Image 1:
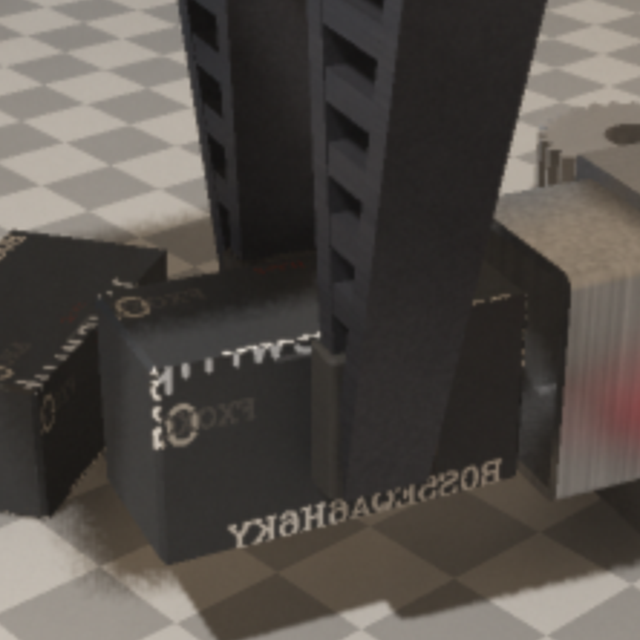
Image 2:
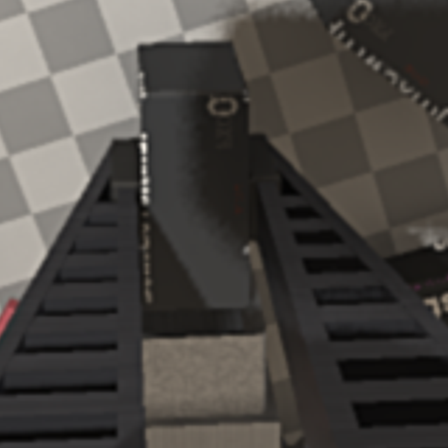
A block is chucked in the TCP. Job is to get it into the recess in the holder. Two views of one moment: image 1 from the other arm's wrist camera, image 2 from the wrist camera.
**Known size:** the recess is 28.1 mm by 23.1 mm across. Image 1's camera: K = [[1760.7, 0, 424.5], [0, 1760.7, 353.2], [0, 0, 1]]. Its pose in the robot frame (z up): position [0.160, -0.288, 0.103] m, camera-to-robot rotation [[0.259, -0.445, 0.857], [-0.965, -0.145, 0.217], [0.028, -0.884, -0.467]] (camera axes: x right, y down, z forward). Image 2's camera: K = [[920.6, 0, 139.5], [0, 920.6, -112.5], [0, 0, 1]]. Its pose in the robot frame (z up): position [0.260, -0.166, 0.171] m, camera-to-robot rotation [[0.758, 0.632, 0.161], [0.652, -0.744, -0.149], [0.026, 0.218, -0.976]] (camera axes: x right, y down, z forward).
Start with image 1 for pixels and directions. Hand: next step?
It's lined up and straight, so slide it straight in.
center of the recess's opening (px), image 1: [509, 349]
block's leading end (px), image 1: [484, 351]
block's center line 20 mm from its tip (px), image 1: [339, 383]
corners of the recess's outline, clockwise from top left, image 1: [470, 213], [563, 285], [549, 488], [461, 405]
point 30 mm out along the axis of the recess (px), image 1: [289, 397]
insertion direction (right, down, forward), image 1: [0.89, -0.19, 0.41]
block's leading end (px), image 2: [192, 272]
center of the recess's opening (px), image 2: [193, 285]
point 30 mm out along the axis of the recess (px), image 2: [191, 155]
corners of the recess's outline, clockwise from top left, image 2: [136, 247], [239, 243], [257, 329], [140, 333]
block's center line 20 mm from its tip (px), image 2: [191, 185]
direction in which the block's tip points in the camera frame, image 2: [0.03, 0.98, 0.22]
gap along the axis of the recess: 3.6 mm
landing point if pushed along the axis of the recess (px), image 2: [193, 287]
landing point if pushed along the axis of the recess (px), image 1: [509, 345]
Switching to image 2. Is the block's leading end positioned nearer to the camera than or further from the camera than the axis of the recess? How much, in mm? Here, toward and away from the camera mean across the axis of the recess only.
0.5 mm nearer
